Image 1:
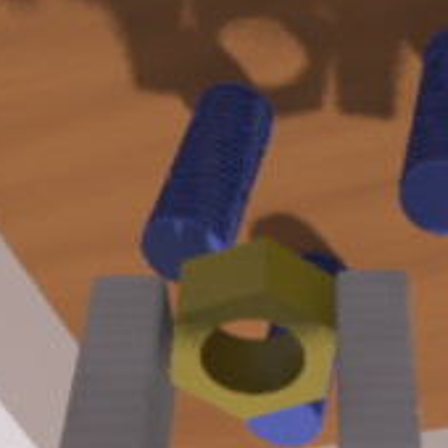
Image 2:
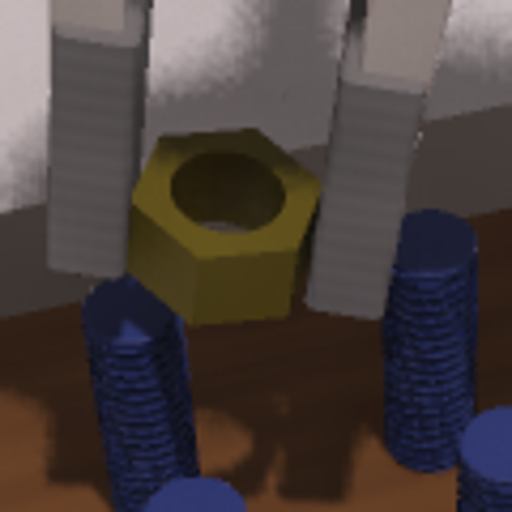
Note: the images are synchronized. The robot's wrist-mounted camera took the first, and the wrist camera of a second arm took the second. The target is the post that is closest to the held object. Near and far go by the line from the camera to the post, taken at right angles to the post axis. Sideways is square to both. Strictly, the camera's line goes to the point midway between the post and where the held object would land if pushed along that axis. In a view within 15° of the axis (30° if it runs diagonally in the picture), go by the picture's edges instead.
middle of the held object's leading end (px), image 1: (256, 302)
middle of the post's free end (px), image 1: (182, 254)
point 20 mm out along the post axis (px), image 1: (142, 360)
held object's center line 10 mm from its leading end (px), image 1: (253, 357)
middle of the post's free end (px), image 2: (130, 306)
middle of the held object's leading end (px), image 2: (220, 262)
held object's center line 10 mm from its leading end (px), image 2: (227, 193)
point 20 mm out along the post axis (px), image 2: (110, 169)
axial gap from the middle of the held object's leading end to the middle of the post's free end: 8 mm
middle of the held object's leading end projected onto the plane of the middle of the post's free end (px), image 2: (225, 312)
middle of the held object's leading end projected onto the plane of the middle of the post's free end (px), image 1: (267, 264)

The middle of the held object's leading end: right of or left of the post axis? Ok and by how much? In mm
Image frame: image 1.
11 mm right

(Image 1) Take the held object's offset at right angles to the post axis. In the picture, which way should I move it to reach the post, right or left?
left

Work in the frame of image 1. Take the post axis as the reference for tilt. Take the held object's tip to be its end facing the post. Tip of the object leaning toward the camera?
No

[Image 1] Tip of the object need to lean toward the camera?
Yes

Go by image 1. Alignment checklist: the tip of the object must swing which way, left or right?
right

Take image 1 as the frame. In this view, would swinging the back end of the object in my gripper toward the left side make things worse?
No
